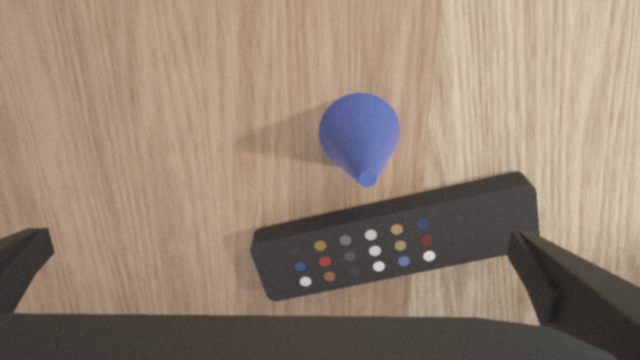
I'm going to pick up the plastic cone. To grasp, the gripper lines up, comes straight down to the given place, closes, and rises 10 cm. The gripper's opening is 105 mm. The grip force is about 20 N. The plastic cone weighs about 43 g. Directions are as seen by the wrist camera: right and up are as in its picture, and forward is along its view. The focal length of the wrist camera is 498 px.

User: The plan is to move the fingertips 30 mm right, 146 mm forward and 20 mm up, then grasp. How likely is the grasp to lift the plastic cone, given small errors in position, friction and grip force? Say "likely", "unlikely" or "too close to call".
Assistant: too close to call

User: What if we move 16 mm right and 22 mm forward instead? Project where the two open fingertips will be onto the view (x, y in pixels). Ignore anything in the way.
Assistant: (154, 230) and (537, 232)

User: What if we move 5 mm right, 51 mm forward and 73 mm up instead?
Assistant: (150, 2) and (466, 4)
